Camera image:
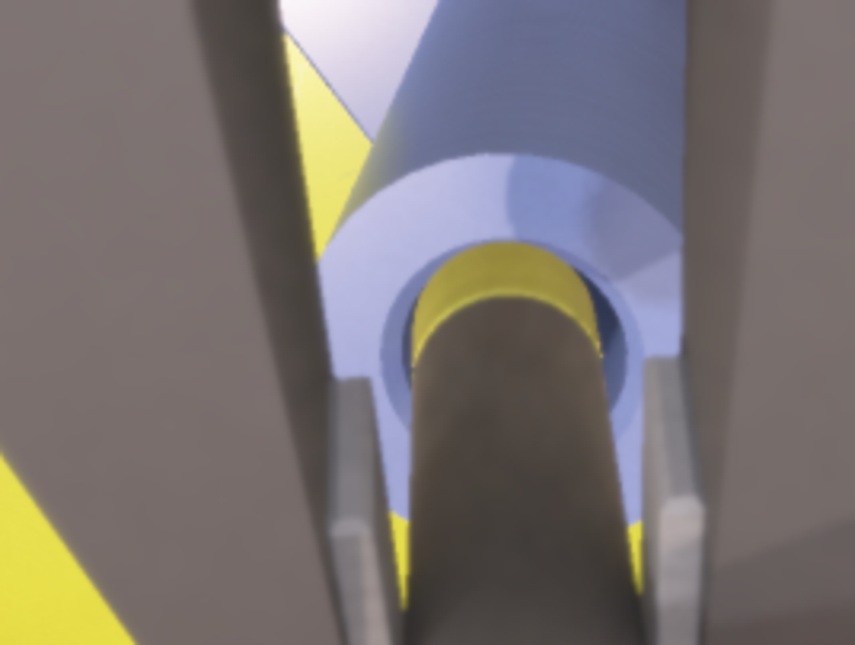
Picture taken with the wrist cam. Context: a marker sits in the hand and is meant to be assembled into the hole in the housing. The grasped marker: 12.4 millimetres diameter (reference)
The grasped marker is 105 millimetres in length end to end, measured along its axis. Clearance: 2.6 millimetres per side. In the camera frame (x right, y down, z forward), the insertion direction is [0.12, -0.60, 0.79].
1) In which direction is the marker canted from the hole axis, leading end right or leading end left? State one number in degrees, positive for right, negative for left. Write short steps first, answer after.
Leading end at (504, 323)
30 mm back along its center line: (517, 529)
If it were straight, that would be at (447, 545)
The difference has a component of 64.2 px right
At about 17.59 px/mm, that's 64.2 / 17.59 = 3.6 mm
Its back end leans asin(3.6 / 30) = 7° that way, so its leading end points left
Final answer: -7
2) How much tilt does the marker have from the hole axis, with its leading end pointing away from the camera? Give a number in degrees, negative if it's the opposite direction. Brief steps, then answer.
Leading end at (504, 323)
30 mm back along its center line: (517, 529)
If it were straight, that would be at (447, 545)
The difference has a component of 30.1 px closer to the camera
At about 15.16 px/mm, that's 30.1 / 15.16 = 2.0 mm
Its back end leans asin(2.0 / 30) = 4° that way, so its leading end points farther from the camera
Final answer: 4
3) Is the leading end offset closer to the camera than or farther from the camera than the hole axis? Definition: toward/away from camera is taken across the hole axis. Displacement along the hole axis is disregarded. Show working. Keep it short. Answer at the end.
Leading end at (504, 323), hole at (512, 365)
Gap along the axis ≈ 13.4 mm
Pushed straight in, it lands at (524, 247)
Its miss has a component of 117.9 px closer to the camera
Scale that way ≈ 12.32 px/mm
Offset = 117.9 / 12.32 = 9.6 mm
Final answer: closer
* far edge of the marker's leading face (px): (488, 392)
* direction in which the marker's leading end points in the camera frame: [-0.02, -0.57, 0.82]
